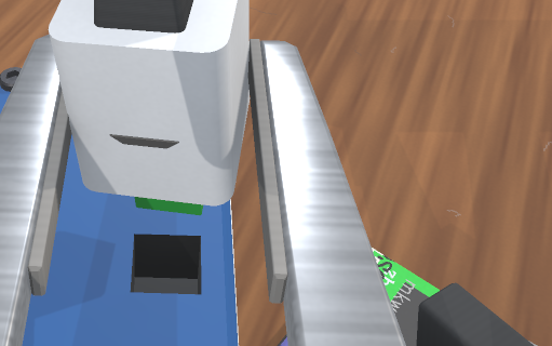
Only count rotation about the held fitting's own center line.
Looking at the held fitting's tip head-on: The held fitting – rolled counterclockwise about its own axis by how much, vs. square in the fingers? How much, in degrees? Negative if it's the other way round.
10

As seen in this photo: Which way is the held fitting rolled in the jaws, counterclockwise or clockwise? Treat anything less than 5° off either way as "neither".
clockwise

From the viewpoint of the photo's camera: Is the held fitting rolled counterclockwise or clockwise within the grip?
clockwise

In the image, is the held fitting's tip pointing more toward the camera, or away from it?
away

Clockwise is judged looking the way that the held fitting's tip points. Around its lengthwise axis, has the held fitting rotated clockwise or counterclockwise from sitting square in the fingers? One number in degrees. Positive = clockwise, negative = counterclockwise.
10
